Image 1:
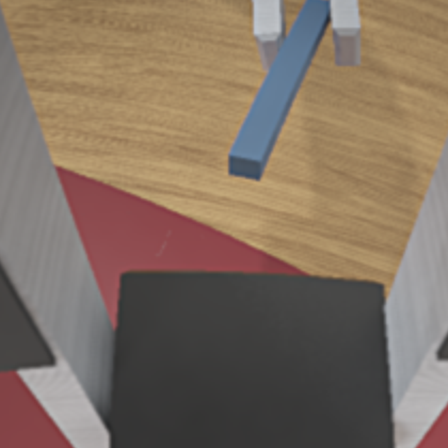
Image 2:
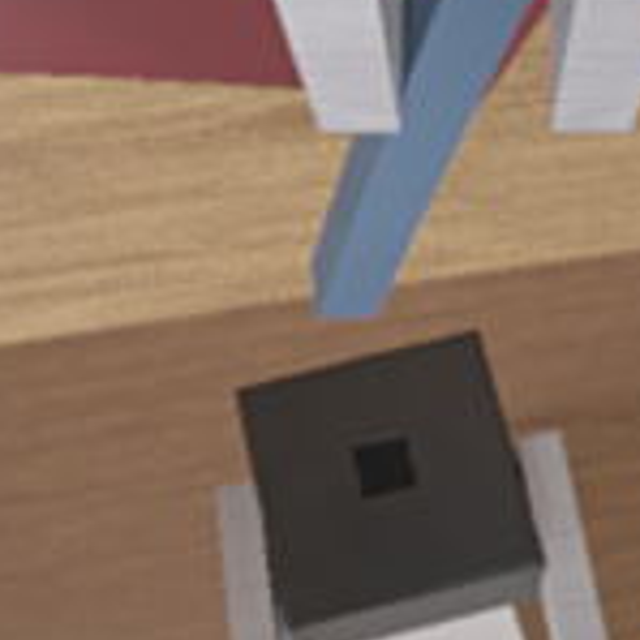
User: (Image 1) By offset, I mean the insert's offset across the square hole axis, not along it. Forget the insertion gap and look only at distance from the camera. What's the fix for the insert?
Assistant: Move it toward the camera.
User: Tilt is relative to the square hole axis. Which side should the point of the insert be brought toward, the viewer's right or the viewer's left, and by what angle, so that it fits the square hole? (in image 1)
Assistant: The viewer's right, 16°
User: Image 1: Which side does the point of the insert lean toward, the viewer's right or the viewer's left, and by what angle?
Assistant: The viewer's left, 16°
